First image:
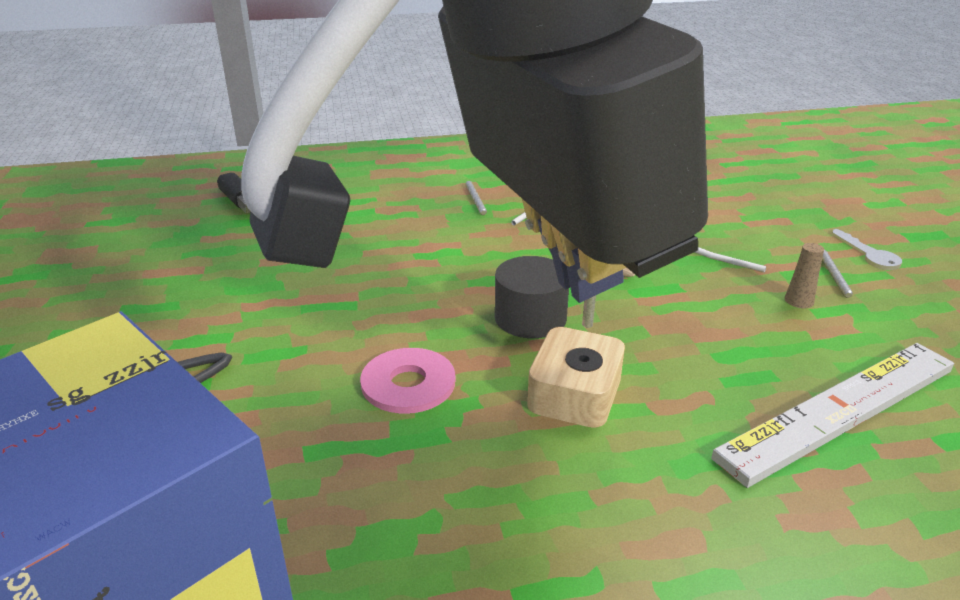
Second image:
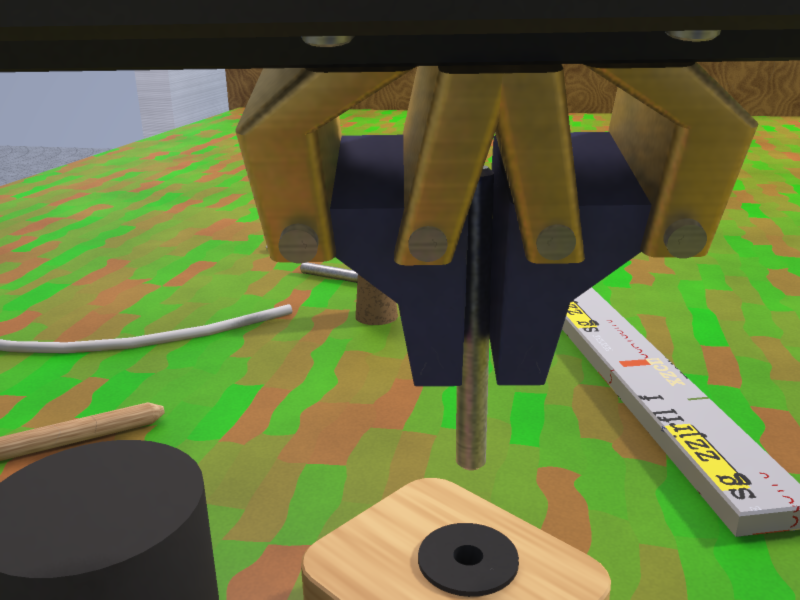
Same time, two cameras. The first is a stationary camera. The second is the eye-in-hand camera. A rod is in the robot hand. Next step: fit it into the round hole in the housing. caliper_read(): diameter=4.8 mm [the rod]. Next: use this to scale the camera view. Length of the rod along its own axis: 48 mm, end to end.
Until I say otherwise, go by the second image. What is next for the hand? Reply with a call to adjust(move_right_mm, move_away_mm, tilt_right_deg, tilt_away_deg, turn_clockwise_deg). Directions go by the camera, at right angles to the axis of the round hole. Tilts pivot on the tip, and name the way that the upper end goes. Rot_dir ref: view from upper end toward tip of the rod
adjust(-0.1, 0.0, 0, 0, 0)
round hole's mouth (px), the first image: [584, 358]
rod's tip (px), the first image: [587, 325]
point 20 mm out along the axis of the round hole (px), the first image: [587, 322]
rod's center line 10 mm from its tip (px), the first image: [589, 307]
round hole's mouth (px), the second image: [468, 555]
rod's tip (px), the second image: [470, 464]
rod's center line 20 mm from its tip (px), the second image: [472, 352]
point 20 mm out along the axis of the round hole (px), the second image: [470, 454]
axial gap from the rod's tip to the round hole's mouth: 18.1 mm
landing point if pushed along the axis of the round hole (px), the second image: [468, 555]
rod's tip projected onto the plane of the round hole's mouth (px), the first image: [584, 358]
